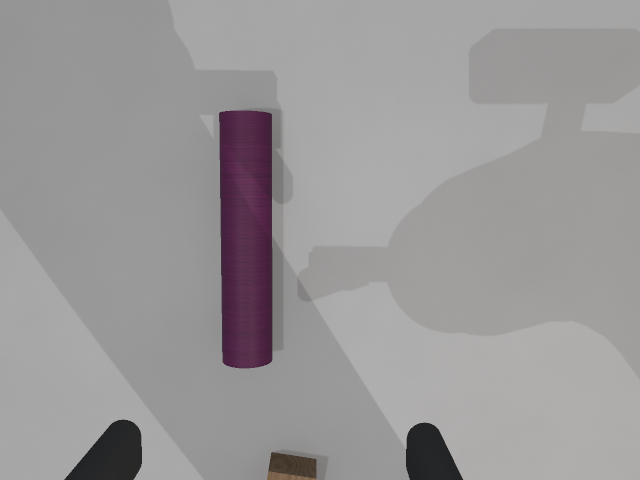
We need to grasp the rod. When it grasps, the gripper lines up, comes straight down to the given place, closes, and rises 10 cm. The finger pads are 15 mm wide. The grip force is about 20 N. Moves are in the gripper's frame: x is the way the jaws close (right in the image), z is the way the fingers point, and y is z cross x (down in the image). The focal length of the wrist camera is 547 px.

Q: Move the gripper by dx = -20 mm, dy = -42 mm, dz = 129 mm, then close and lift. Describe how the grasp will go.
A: It's held firmly, and lifts cleanly.

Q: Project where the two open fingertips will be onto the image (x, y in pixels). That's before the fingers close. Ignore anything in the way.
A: (183, 233) and (323, 235)

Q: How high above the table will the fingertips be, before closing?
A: 3 mm

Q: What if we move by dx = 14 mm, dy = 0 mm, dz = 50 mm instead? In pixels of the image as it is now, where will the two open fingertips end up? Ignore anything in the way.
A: (229, 377) and (423, 379)

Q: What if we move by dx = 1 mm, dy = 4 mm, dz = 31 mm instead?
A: (179, 411) and (393, 413)

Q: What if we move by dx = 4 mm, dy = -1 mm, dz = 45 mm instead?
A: (196, 380) and (395, 382)

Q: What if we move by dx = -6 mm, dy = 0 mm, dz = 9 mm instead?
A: (130, 433) and (378, 435)
